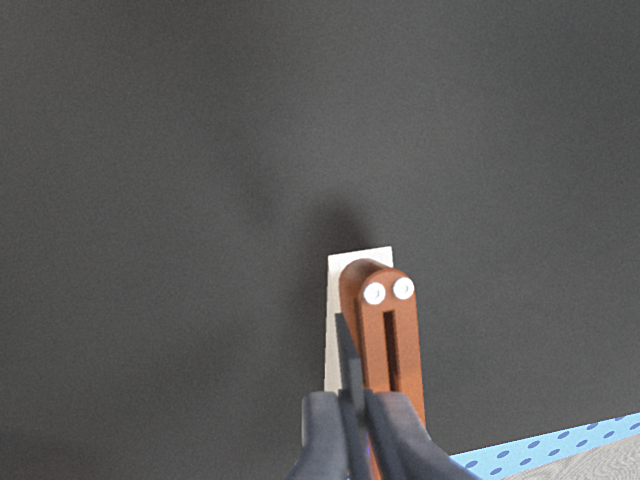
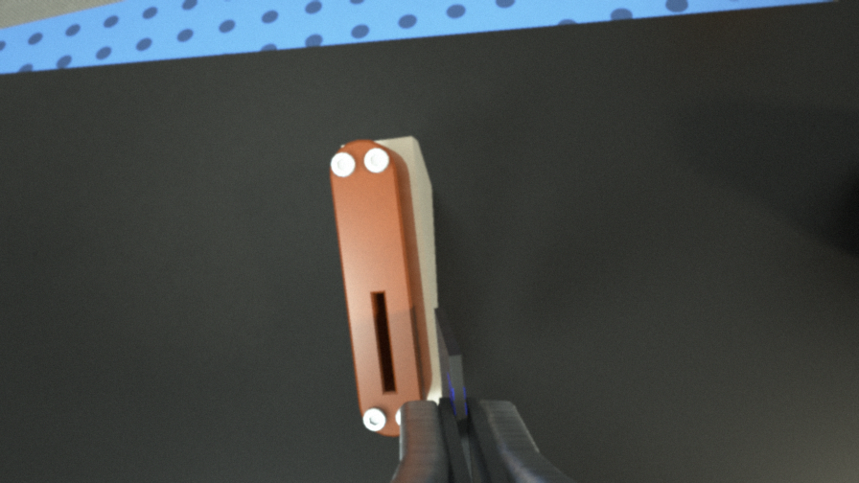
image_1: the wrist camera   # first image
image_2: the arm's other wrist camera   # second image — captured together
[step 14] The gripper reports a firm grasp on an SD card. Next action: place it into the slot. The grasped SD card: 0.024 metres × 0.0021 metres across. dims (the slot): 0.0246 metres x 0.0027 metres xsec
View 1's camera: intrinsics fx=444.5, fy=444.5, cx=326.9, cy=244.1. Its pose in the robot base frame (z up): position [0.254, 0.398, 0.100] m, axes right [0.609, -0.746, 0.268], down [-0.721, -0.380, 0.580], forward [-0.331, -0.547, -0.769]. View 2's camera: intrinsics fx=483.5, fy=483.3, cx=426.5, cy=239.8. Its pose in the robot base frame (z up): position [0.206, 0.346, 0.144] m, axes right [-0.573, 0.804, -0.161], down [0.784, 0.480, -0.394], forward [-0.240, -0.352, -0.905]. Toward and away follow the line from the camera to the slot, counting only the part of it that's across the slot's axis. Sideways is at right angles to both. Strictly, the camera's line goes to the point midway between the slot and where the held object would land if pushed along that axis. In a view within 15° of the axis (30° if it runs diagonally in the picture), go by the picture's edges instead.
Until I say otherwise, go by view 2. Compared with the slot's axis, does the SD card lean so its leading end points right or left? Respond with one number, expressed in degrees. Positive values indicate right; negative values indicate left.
-10.2

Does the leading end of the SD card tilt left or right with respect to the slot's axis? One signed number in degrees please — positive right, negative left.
-10.2

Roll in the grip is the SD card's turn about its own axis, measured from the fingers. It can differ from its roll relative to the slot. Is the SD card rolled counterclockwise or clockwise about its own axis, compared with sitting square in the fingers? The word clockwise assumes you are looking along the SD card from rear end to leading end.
Counterclockwise

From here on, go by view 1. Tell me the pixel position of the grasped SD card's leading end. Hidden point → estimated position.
[343, 358]

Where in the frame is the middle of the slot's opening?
[392, 356]

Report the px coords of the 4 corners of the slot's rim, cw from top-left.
[383, 312], [393, 311], [400, 397], [391, 399]

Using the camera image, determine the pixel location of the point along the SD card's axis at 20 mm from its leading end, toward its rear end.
[352, 393]

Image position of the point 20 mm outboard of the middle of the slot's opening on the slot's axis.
[426, 388]

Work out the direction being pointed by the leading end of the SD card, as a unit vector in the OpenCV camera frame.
[-0.06, -0.11, 0.99]

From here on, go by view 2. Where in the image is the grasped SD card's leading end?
[443, 357]

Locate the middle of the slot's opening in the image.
[384, 343]

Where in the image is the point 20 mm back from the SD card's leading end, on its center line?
[453, 394]

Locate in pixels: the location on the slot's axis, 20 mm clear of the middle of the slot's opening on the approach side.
[363, 373]

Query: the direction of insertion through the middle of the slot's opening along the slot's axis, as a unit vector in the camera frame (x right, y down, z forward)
[0.12, -0.09, 0.99]

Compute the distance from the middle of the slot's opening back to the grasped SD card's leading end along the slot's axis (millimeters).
3.1

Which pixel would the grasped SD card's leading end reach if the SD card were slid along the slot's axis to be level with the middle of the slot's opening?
[444, 353]

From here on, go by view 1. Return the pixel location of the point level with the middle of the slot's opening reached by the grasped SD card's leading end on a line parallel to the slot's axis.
[339, 354]
